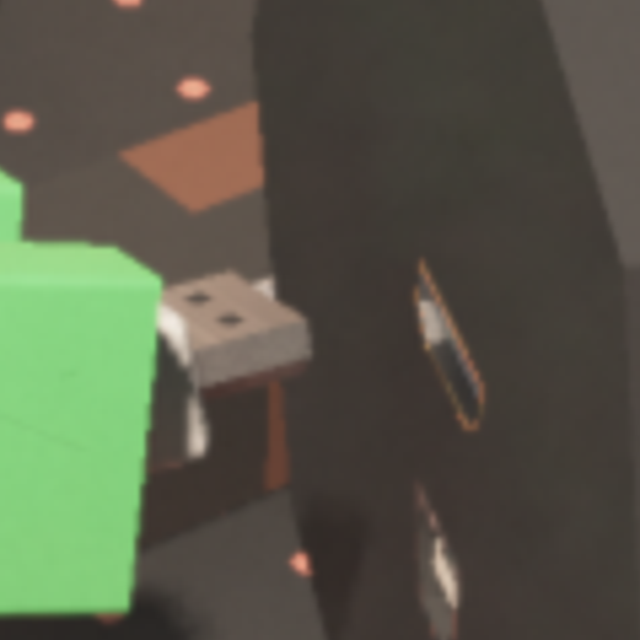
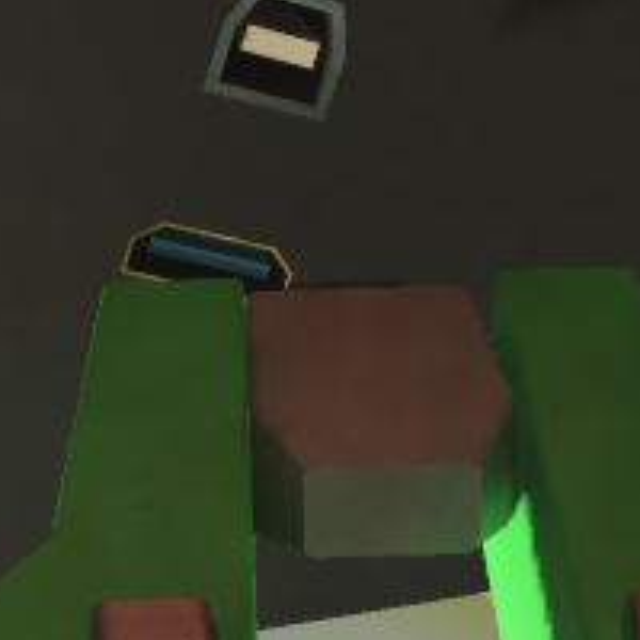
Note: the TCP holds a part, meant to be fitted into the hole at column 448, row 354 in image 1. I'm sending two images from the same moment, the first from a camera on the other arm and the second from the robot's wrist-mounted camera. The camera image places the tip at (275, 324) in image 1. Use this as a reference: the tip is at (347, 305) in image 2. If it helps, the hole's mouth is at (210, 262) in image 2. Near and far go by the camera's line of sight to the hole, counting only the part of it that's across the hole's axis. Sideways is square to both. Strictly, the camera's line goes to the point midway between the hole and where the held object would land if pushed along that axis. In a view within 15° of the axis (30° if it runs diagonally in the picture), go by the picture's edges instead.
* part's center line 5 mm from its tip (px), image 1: (210, 342)
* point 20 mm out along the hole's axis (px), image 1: (163, 390)
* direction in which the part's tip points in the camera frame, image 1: [0.89, -0.31, 0.34]
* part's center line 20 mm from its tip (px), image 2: (369, 405)
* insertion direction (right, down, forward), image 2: [-0.17, -0.47, 0.87]
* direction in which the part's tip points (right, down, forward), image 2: [-0.02, -0.39, 0.92]
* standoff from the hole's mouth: 9.7 mm
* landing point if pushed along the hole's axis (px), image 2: (323, 258)
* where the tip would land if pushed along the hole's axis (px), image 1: (408, 308)
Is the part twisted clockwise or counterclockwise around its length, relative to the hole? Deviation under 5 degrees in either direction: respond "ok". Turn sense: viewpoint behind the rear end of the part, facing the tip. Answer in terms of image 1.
counterclockwise
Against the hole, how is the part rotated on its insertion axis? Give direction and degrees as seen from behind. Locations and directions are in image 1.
Anticlockwise 19°
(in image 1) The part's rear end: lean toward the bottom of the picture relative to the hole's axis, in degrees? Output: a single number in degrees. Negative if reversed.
+8
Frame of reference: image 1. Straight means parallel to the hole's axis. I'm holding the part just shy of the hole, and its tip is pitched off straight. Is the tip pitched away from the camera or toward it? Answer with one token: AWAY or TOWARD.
AWAY
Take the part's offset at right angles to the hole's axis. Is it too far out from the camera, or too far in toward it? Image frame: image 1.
Too far out from the camera, 9.6 mm.
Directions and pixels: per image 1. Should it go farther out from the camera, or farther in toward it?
Farther in toward the camera, 9.6 mm.
